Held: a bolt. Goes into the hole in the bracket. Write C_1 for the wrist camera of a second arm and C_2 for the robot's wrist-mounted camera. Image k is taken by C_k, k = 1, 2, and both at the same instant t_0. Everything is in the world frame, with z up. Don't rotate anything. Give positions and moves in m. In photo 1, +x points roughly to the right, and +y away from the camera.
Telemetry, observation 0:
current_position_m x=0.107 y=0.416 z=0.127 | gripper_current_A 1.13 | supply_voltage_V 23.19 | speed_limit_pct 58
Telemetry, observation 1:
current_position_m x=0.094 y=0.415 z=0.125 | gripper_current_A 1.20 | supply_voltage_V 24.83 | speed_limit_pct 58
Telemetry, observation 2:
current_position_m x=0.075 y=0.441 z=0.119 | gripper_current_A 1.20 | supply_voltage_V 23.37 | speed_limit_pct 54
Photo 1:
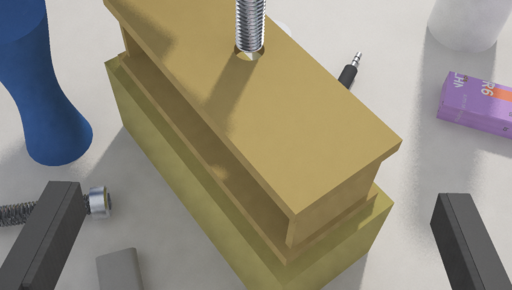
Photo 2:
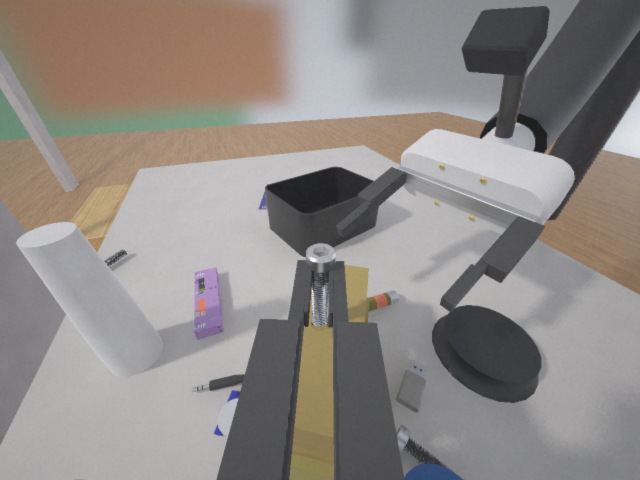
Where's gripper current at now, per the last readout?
1.20 A

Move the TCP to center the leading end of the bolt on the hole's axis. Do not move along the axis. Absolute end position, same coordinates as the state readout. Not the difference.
x=0.075 y=0.441 z=0.119

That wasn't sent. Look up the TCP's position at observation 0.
x=0.107 y=0.416 z=0.127
